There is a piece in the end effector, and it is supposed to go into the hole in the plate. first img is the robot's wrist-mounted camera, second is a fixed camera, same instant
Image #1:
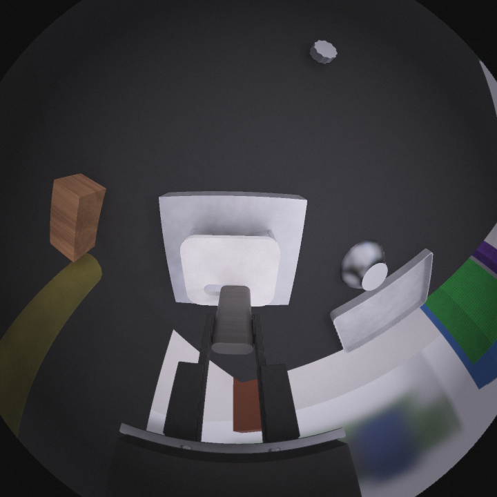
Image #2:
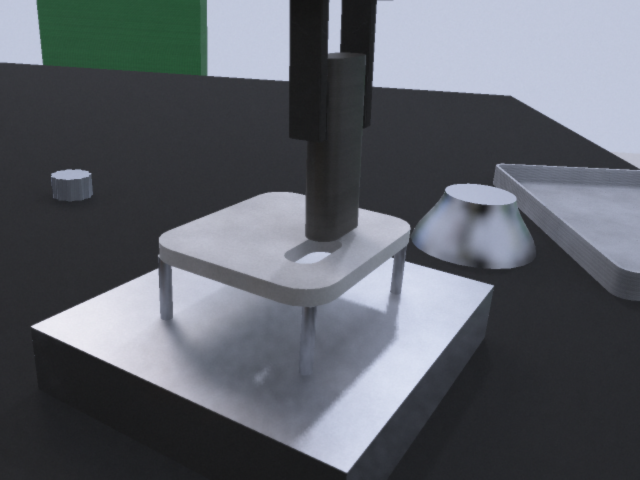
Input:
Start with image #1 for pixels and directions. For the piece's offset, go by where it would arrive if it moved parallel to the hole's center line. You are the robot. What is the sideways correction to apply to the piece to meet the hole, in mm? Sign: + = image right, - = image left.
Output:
-16.4 mm
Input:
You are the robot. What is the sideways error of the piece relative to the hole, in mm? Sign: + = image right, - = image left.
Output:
+16.4 mm
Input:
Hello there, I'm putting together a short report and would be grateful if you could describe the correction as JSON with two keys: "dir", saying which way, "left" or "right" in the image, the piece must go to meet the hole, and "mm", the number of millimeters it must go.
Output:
{"dir": "left", "mm": 16.4}
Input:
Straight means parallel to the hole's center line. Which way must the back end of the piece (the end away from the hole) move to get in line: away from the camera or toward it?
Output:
Away from the camera
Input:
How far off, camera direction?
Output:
3.1 mm too close to the camera.
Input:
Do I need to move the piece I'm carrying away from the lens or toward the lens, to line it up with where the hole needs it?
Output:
I need to move it away from the lens.
